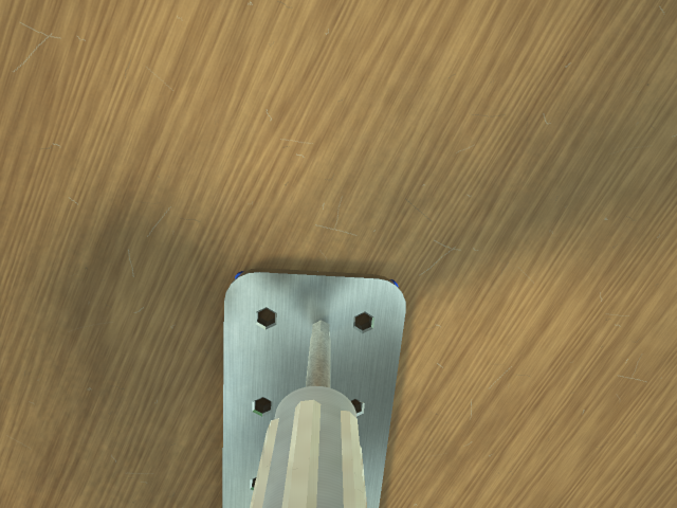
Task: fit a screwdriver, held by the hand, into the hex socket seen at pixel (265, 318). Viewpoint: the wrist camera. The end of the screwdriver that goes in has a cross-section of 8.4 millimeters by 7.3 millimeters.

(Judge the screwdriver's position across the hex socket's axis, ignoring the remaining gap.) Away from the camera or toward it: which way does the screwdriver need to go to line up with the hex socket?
toward
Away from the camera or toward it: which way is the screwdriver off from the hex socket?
away
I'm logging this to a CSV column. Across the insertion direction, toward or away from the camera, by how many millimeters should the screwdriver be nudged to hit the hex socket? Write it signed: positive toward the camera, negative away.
2
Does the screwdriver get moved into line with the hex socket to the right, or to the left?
left
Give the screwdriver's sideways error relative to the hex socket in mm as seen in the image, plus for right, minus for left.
+25 mm
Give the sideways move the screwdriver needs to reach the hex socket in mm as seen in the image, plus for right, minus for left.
-25 mm
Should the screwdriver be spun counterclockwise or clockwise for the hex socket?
Clockwise
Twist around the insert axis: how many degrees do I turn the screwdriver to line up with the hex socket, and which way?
5°, clockwise
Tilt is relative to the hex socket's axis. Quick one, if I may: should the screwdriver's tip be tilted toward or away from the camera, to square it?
Away
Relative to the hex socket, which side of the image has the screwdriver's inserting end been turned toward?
Right
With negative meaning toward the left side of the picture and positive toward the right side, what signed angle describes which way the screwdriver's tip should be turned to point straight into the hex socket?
-3°
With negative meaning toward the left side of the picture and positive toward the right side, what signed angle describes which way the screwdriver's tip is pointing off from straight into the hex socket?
+3°
